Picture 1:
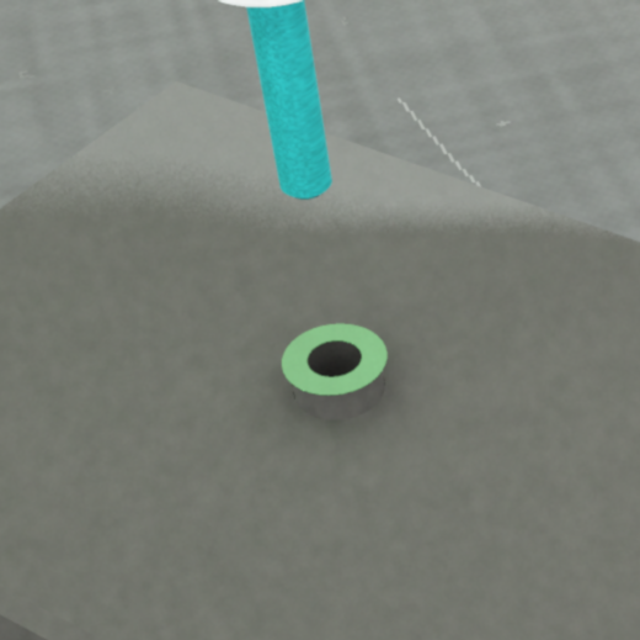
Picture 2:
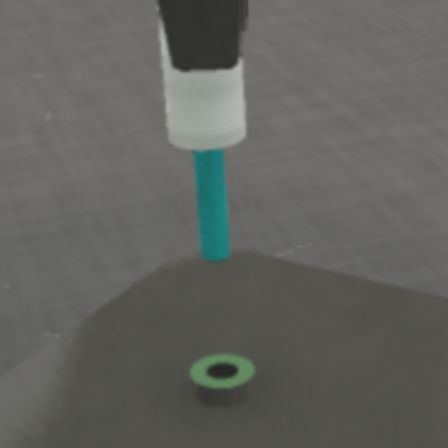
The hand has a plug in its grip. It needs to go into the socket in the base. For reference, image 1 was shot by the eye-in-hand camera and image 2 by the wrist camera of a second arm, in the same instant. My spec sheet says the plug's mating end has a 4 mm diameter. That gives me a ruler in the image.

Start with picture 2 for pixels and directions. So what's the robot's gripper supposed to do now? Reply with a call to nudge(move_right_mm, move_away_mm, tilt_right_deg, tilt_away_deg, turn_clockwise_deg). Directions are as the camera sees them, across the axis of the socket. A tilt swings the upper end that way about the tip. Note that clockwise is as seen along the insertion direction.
nudge(-0.2, -0.1, 0, 0, 0)
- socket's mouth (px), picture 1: (334, 358)
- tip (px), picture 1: (307, 188)
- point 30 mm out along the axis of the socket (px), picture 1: (281, 45)
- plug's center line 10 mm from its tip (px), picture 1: (287, 73)
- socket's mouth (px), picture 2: (222, 371)
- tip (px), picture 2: (215, 257)
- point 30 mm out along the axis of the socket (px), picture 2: (208, 176)
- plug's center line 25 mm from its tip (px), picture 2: (203, 85)
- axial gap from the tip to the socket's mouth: 17.9 mm
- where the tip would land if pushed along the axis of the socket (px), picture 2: (223, 370)
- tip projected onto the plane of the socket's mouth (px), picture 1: (336, 360)
